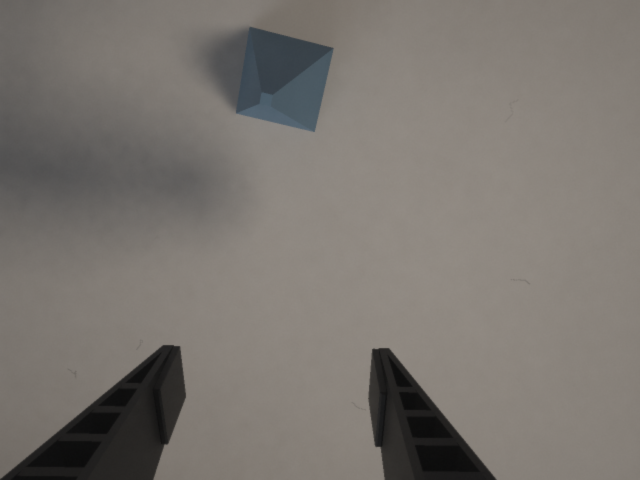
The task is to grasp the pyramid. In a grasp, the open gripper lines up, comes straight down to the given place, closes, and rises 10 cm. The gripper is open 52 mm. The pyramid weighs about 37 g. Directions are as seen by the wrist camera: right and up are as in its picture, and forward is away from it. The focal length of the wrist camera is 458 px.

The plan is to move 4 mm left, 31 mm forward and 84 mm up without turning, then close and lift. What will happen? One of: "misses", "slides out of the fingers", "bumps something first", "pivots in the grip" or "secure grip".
secure grip
